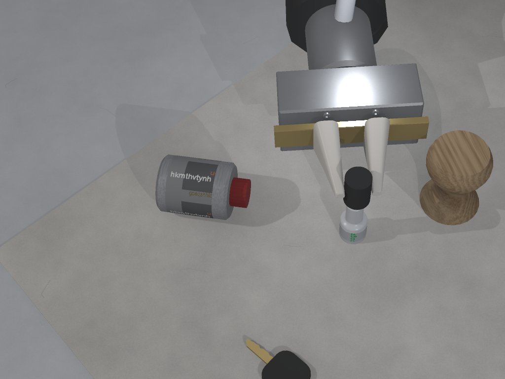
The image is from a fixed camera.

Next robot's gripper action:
Shift the held cap 0.6 mm to the left. Then push it straight on.
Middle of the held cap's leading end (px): (356, 198)
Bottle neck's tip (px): (355, 203)
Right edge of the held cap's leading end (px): (370, 199)
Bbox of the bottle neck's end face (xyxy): [346, 196, 364, 211]
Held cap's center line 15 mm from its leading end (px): (357, 186)
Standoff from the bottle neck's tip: 6.7 mm
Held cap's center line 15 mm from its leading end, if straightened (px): (357, 186)
